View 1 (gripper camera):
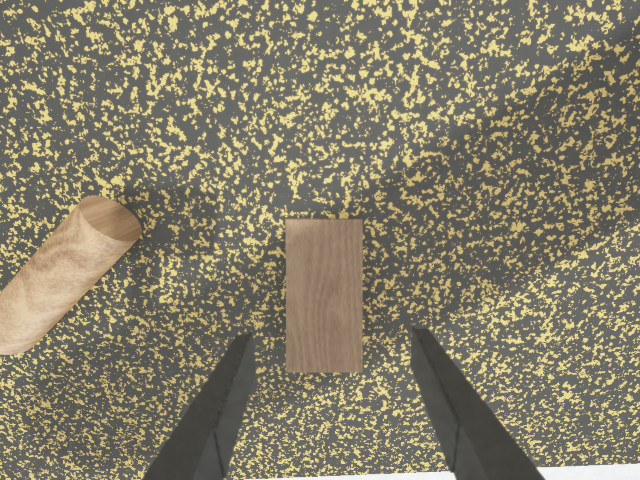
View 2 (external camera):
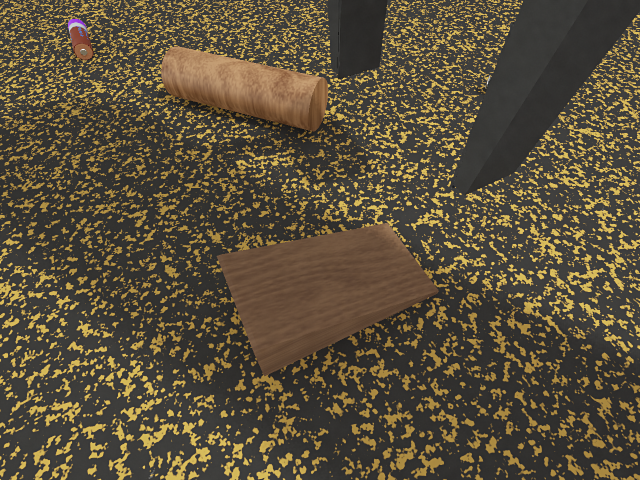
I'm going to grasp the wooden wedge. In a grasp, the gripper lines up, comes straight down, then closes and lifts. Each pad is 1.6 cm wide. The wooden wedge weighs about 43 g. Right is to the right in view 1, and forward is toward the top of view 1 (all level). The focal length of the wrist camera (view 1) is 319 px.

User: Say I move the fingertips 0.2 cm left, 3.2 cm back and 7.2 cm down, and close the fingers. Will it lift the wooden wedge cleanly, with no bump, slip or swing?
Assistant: No

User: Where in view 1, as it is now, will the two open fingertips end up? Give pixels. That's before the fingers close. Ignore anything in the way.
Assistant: [278, 318] and [370, 315]
